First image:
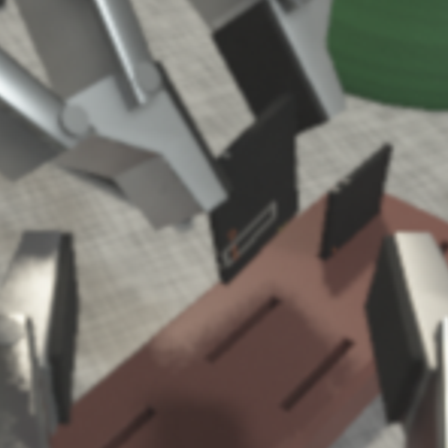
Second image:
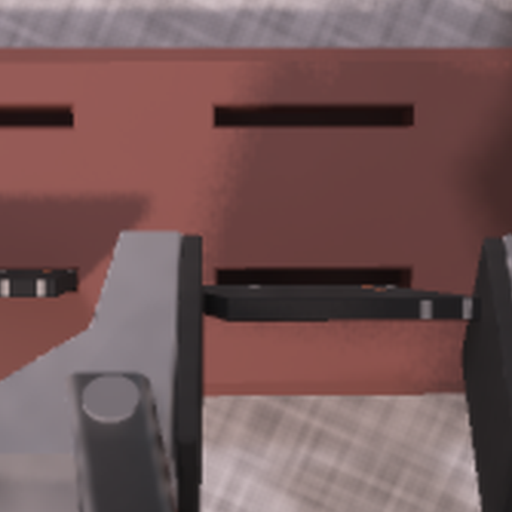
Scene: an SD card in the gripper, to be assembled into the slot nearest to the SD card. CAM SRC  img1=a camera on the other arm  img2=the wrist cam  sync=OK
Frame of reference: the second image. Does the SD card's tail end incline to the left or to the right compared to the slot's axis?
right
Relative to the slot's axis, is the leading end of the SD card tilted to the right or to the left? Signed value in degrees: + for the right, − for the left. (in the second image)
-12
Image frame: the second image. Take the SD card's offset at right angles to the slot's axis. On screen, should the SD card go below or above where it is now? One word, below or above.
above
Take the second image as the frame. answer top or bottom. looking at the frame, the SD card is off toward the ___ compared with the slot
bottom
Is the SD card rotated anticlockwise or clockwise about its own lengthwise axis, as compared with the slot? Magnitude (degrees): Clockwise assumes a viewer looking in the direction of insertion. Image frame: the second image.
clockwise, 1°
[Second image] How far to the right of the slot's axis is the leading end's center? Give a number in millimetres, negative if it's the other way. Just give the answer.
-5.6
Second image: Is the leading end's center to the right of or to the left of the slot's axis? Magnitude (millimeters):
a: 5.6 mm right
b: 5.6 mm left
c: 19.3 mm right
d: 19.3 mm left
b
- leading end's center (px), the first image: [260, 246]
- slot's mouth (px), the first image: [243, 327]
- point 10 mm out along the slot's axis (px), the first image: [245, 295]
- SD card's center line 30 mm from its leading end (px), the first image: [248, 140]
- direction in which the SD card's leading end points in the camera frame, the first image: [0.14, 0.51, 0.85]
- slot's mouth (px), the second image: [314, 279]
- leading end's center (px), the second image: [274, 294]
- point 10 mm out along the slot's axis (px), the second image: [319, 282]
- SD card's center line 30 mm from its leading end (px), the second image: [352, 308]
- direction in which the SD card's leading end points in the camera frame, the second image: [-0.23, -0.15, 0.96]
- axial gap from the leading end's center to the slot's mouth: 19.3 mm
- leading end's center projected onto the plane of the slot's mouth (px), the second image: [269, 286]
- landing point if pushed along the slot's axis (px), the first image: [255, 312]
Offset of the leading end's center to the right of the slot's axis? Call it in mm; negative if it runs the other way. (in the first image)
+2.5
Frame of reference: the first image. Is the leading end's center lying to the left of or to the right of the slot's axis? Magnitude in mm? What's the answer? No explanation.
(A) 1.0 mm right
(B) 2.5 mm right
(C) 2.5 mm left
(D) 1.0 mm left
B
